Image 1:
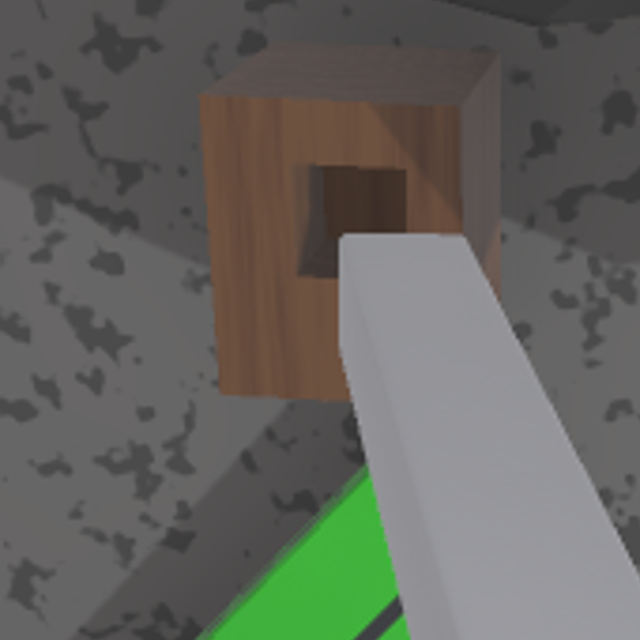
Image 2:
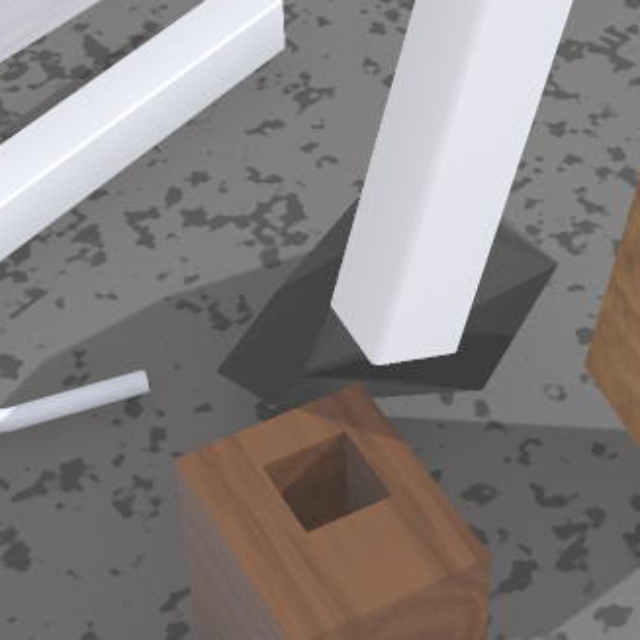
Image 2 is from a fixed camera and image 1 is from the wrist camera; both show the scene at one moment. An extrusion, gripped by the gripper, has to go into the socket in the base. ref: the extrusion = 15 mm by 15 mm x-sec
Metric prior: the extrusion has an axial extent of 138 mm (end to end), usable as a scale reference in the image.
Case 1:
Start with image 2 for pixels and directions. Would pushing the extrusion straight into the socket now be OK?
Not yet. Tilt the extrusion's tail end 13.8 degrees left and 7.0 degrees closer to the camera, pivoting on its tip. Turn it 2.0 degrees counterclockwise, as seen from its tail end. Shift the extrusion 11 mm left and 5 mm closer to the camera. Then push it straight in.
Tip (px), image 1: [403, 295]
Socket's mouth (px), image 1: [350, 223]
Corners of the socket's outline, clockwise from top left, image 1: [290, 163], [405, 168], [408, 282], [295, 276]
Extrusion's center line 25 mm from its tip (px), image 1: [428, 364]
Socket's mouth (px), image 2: [326, 481]
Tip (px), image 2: [393, 326]
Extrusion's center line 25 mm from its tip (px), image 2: [433, 194]
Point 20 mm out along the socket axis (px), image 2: [323, 396]
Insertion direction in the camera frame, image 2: [0.05, 0.75, 0.66]
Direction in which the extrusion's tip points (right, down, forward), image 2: [-0.19, 0.81, 0.56]
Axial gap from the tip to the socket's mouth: 30 mm
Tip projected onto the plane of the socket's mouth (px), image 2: [393, 456]
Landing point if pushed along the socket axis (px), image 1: [439, 232]
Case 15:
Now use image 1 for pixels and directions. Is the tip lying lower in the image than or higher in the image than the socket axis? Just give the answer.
Lower
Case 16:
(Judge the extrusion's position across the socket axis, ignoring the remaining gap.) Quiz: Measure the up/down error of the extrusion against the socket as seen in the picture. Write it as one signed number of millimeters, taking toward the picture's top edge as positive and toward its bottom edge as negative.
-1 mm
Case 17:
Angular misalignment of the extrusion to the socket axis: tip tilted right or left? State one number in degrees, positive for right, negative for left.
-15.4
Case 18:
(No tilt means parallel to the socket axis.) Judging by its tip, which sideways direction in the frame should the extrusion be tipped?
Right
